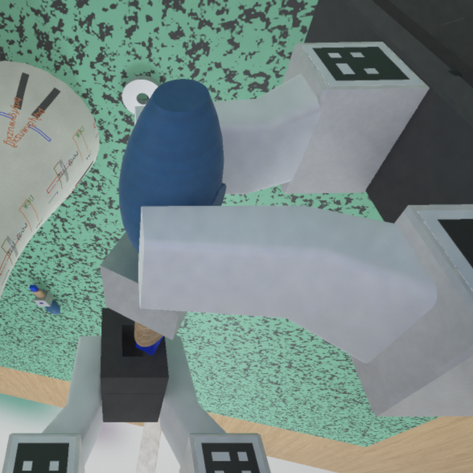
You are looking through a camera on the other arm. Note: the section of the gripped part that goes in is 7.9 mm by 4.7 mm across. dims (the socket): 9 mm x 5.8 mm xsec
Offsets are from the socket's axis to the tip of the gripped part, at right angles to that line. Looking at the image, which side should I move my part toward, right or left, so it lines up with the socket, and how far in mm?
Left, 4.6 mm
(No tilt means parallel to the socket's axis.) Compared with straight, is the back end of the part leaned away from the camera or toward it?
Toward the camera
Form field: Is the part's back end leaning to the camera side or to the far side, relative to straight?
The back end leans 2° to the camera side.
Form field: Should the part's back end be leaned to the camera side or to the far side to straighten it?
The back end should be leaned 2° to the far side.
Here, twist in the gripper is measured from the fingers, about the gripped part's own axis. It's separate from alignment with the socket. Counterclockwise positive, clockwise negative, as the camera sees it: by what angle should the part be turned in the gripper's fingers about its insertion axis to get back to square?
30°
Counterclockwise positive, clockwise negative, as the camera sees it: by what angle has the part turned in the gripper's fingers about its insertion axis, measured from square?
-30°
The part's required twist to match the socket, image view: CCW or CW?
CCW
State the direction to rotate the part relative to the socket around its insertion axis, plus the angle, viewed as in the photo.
counterclockwise, 30°
